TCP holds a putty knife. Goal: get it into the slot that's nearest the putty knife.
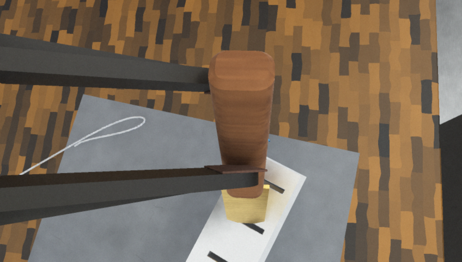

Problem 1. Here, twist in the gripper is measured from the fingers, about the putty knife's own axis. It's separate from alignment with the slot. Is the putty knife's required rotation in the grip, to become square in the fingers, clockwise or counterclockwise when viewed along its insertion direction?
Counterclockwise

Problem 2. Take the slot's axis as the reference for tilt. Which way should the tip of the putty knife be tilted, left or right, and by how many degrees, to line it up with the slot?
Right, 6 degrees

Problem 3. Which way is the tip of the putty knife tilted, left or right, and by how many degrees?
Left, 6 degrees

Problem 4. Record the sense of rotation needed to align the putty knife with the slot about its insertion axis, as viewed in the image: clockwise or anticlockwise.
clockwise

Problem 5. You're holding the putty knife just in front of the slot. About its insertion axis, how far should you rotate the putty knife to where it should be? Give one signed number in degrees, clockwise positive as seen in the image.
+26°

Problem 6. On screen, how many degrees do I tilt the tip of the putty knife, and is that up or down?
19°, up

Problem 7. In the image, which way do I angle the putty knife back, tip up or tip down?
Tip up
